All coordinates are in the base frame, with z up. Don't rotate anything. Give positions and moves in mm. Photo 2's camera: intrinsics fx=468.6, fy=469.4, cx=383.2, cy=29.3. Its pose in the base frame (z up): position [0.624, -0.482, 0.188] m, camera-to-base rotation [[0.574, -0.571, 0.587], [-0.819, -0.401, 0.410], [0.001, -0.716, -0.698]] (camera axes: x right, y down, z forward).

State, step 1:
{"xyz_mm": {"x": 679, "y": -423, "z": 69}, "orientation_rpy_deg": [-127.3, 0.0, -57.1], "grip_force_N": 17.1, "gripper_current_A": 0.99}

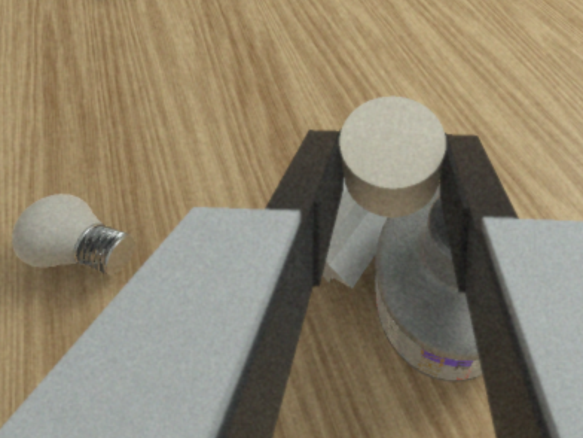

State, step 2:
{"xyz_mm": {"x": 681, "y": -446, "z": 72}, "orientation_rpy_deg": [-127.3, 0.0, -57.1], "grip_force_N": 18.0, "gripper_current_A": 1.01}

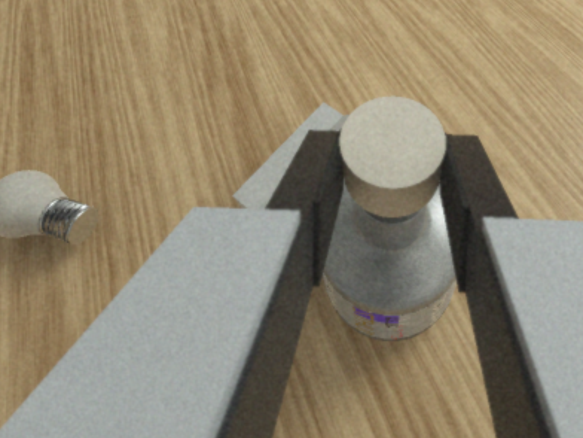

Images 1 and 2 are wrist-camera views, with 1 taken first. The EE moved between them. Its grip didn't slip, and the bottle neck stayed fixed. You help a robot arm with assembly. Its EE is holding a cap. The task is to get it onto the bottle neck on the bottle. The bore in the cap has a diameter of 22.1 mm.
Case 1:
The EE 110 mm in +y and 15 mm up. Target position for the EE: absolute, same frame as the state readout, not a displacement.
{"x": 681, "y": -336, "z": 87}

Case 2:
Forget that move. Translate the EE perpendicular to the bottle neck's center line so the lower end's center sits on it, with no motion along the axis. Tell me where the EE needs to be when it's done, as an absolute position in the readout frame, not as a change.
{"x": 681, "y": -446, "z": 72}

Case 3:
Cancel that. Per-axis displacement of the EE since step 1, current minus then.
{"x": 2, "y": -23, "z": 3}
